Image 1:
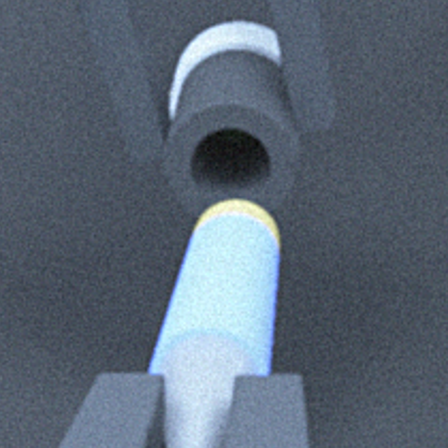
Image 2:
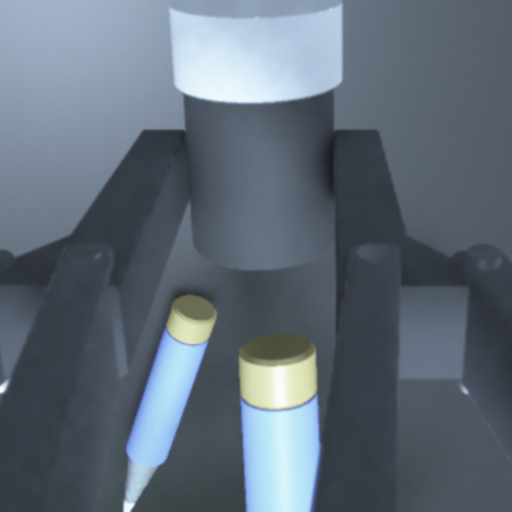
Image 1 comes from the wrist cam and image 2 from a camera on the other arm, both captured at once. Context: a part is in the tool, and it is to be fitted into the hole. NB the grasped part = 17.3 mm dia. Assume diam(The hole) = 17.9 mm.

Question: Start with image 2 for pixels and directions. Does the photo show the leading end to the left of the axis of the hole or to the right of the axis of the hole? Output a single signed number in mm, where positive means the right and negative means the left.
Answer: 2.1

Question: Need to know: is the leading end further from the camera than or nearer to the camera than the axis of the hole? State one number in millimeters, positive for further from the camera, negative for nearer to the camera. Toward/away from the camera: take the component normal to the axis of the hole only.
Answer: 3.7

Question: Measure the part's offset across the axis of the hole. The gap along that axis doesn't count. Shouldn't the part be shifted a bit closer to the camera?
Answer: Yes

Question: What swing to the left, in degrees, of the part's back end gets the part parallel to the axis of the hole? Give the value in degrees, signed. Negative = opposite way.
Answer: 1

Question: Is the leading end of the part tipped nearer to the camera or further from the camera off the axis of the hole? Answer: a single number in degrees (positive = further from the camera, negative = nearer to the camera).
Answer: 11

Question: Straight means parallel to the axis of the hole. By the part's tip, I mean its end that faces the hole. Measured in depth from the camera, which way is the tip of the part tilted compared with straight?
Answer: Away from the camera
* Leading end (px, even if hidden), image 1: [236, 241]
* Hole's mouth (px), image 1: [230, 166]
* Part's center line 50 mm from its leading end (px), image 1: [219, 325]
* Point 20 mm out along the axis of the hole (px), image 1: [226, 206]
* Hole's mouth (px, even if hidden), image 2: [263, 236]
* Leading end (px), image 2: [276, 346]
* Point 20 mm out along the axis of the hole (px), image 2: [266, 320]
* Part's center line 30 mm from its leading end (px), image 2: [282, 470]
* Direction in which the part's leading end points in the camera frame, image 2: [-0.04, -0.99, -0.13]
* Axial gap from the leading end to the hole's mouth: 29.2 mm
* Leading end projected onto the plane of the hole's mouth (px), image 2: [273, 228]
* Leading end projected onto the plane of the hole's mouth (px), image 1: [242, 180]
